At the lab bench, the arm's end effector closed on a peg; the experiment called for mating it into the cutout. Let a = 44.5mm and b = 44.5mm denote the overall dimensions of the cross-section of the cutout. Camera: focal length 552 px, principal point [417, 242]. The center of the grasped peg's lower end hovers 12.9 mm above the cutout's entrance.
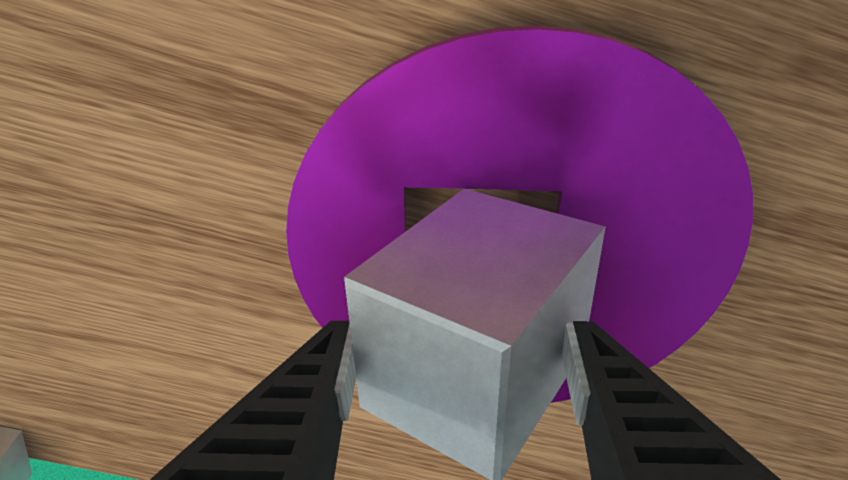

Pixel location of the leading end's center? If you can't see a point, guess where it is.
[526, 267]
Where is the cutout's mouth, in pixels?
[477, 252]
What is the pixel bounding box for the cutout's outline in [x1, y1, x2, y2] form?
[403, 187, 562, 309]
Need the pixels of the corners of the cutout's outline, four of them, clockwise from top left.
[403, 187], [562, 191], [542, 309], [406, 304]
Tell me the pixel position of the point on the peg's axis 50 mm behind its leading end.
[425, 376]
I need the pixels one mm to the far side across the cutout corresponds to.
2.6
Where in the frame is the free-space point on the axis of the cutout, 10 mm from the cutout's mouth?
[478, 273]
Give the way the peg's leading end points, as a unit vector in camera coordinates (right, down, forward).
[0.57, -0.45, 0.69]
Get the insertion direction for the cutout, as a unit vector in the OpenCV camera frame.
[0.06, -0.58, 0.81]
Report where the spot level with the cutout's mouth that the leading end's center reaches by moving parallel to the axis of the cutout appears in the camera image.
[521, 240]
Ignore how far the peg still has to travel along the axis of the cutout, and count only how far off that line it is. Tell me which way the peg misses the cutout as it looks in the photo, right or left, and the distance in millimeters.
Right, 13.4 millimeters
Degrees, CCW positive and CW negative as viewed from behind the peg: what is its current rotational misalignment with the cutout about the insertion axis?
3°
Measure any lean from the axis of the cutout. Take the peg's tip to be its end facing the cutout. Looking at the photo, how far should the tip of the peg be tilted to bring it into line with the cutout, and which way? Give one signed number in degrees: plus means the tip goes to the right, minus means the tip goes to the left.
-31°
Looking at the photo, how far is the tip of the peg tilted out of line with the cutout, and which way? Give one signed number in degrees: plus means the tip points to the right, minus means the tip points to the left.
31°
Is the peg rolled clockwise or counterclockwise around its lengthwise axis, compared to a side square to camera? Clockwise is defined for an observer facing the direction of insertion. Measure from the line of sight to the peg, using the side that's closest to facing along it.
counterclockwise
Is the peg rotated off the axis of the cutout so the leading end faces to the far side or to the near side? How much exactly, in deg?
far side, 9°
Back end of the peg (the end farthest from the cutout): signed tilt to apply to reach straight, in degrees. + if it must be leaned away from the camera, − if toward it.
9°
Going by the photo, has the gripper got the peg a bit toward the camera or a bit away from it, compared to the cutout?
A bit toward the camera, 2.8 mm.
